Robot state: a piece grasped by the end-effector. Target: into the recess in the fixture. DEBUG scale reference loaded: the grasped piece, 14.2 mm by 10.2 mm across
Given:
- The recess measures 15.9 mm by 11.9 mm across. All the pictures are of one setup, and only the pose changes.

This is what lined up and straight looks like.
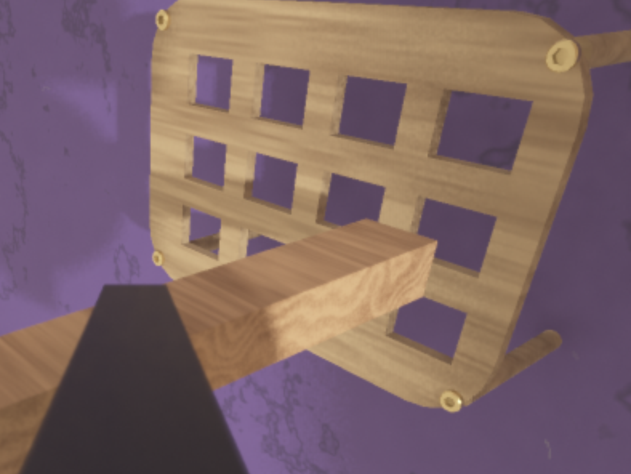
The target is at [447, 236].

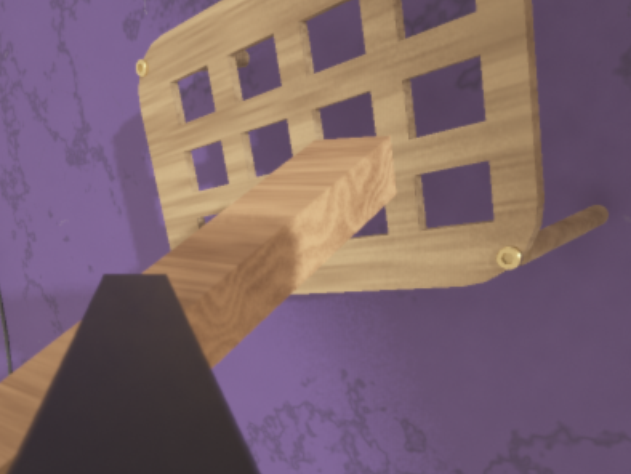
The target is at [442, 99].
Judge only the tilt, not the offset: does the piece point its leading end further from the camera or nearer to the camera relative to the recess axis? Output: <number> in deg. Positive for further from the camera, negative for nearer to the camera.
2
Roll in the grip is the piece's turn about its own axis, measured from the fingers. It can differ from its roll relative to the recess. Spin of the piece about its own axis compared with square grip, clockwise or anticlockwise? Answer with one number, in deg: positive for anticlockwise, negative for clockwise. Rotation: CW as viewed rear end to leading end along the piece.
12
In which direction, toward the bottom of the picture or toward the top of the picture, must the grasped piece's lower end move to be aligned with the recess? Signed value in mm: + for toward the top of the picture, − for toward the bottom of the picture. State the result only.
8.3
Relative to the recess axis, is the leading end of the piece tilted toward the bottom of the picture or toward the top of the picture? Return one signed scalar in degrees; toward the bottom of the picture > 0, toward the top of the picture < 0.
-16
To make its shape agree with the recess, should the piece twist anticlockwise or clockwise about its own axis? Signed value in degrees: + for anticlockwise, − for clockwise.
11

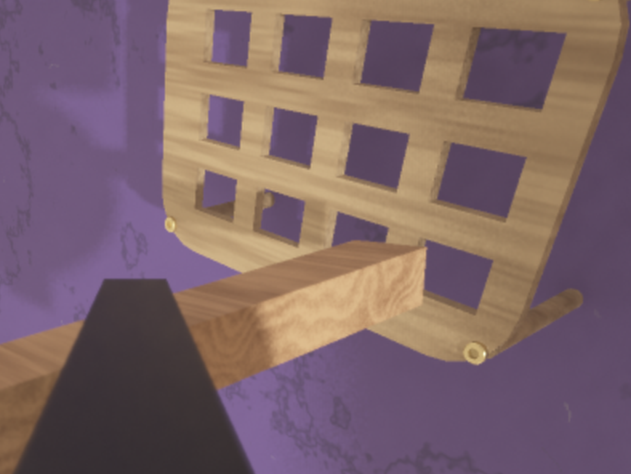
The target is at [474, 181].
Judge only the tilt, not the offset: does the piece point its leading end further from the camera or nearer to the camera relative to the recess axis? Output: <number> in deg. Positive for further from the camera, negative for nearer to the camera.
1
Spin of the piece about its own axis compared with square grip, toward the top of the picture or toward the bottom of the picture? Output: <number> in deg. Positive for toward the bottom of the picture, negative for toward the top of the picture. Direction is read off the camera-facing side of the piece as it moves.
-11
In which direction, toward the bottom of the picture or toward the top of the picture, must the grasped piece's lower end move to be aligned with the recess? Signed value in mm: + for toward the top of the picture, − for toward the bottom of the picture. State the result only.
10.5
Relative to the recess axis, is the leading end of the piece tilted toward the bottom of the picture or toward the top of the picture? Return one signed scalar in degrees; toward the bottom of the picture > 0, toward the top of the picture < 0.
1
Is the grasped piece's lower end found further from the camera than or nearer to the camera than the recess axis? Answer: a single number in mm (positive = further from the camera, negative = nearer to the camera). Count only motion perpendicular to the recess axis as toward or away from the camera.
7.1
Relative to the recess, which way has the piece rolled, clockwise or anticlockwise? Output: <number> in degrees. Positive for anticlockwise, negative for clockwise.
11

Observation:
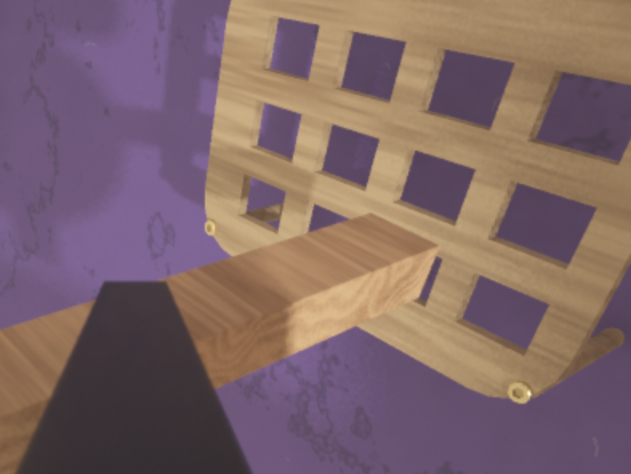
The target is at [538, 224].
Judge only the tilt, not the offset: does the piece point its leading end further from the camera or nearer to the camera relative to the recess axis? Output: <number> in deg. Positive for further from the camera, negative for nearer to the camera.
0
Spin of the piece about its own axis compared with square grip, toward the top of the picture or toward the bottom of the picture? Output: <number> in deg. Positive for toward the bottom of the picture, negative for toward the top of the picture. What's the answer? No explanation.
8
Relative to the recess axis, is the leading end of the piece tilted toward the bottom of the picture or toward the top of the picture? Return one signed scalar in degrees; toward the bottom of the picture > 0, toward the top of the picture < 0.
-2
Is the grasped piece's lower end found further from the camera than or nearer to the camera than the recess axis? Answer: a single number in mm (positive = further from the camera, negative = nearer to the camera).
9.9
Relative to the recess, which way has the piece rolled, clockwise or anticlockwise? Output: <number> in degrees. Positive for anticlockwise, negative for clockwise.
-3

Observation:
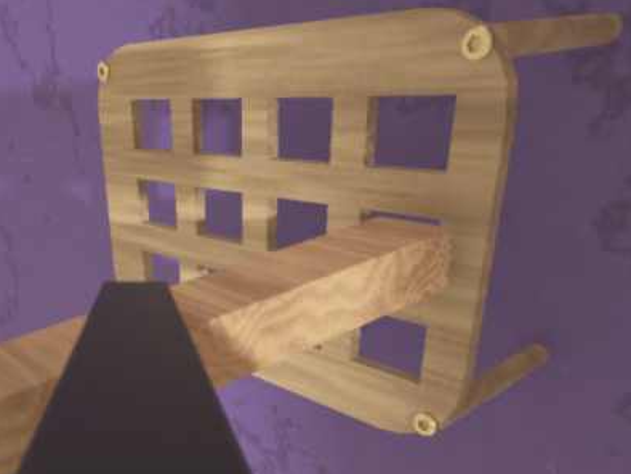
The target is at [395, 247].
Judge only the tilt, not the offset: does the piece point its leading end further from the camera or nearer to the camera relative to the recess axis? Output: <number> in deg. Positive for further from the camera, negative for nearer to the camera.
-4
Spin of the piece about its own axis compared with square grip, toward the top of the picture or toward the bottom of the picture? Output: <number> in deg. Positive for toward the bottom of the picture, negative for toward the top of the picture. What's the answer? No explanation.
-8
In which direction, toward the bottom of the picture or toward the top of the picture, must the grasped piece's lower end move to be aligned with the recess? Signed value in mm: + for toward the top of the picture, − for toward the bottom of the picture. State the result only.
1.8
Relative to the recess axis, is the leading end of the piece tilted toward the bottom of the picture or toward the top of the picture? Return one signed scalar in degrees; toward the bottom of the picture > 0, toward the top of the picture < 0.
0
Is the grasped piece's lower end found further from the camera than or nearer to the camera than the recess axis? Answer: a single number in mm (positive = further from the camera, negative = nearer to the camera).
-4.4
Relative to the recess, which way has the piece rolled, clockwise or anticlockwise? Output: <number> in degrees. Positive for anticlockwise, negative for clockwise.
0

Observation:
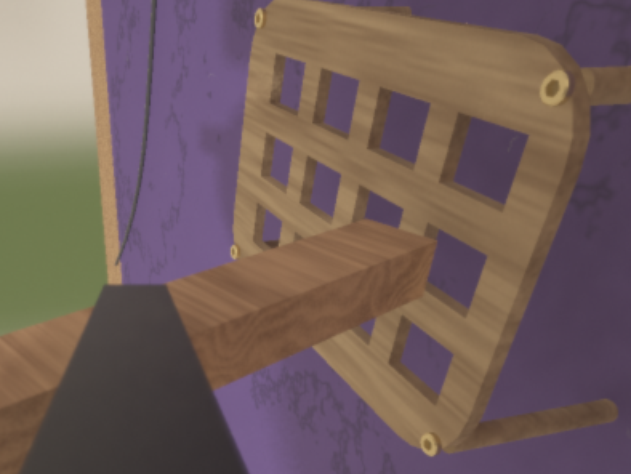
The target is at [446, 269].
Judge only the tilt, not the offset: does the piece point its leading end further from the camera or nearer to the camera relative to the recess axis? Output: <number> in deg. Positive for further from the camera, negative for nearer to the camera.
19
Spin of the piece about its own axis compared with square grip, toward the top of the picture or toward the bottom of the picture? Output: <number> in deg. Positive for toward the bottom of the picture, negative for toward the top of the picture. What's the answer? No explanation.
0
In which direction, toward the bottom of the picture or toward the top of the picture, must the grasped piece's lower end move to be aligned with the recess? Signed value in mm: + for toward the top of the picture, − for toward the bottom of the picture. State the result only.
-3.3
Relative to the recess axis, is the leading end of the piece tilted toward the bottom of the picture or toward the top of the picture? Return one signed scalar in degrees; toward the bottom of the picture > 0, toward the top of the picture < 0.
-9
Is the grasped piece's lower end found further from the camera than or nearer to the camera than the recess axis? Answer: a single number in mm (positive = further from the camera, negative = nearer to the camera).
1.6
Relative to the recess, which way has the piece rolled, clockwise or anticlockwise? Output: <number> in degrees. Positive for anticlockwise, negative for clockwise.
2

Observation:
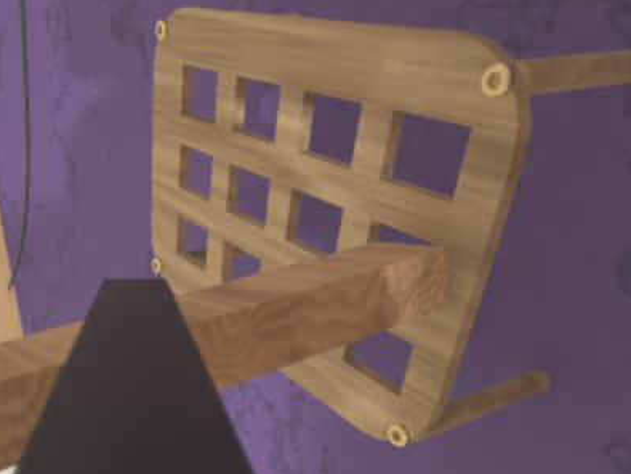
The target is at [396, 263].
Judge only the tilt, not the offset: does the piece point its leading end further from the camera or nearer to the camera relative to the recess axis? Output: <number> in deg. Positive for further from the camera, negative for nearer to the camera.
5
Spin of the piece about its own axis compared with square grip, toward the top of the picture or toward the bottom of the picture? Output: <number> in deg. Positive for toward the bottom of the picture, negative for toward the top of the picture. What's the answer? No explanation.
-13
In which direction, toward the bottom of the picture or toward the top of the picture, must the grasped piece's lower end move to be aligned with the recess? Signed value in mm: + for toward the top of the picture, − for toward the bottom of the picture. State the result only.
2.4
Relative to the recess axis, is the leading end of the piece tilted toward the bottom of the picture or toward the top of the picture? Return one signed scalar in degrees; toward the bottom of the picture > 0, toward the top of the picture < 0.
-2
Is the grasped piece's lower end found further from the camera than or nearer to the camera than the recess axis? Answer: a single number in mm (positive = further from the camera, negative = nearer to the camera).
-4.7
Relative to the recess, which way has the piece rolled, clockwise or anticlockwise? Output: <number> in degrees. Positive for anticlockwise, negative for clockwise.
14

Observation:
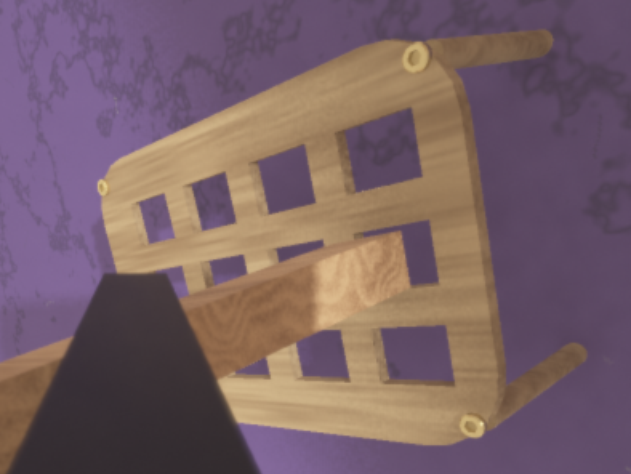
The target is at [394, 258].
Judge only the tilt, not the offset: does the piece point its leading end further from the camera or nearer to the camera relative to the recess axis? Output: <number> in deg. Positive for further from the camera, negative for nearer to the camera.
3
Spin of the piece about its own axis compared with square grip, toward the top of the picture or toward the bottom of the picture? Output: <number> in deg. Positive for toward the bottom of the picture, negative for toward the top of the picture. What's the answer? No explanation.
-25
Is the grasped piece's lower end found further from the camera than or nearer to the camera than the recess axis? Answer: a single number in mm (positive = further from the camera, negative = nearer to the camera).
1.8
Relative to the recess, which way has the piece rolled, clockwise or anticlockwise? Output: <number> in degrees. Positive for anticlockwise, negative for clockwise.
0
